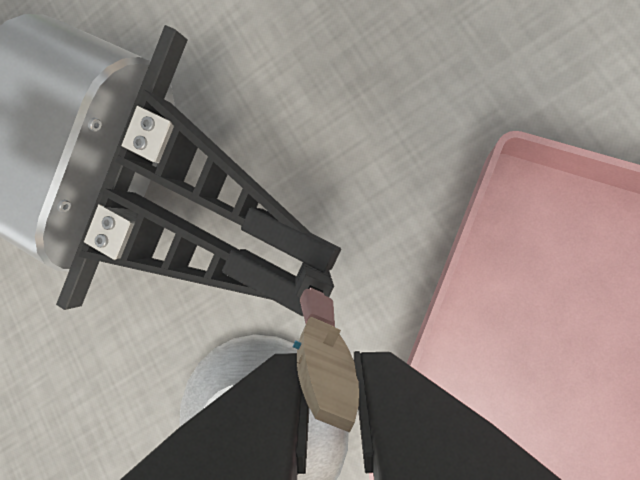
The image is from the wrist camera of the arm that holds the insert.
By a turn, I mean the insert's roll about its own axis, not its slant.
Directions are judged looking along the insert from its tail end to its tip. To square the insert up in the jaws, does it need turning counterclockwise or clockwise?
Counterclockwise

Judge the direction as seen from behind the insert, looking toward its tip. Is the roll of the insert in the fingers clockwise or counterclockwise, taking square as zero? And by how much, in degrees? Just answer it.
Clockwise, 27°

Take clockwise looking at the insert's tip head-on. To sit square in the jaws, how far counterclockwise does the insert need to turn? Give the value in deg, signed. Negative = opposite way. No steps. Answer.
-27

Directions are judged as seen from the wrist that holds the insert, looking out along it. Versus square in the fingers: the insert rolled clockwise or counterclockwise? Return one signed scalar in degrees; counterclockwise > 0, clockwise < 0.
-27

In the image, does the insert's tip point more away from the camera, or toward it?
Away
